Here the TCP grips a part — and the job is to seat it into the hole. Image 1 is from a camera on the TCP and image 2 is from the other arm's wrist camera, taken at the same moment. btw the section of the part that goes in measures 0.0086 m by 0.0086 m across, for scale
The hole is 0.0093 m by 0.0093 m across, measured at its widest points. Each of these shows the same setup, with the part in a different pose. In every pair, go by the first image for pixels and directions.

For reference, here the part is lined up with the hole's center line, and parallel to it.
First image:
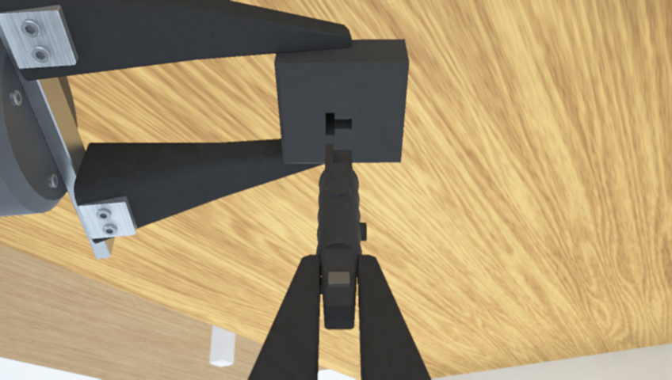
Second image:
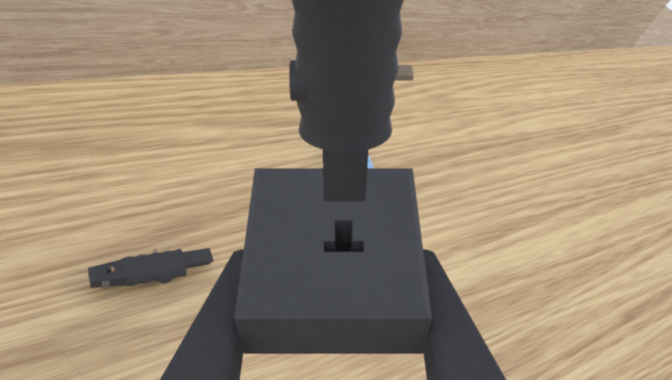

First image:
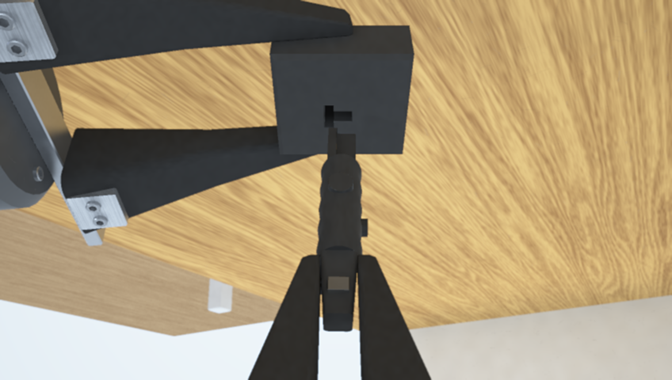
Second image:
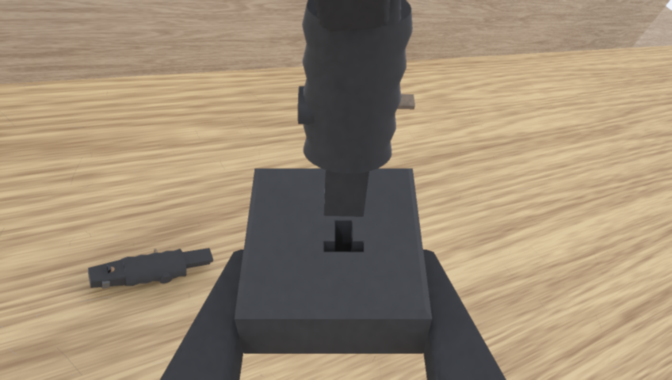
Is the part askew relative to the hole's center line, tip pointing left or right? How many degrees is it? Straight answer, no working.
right, 1 degree
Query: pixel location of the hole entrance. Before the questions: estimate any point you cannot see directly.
[338, 116]
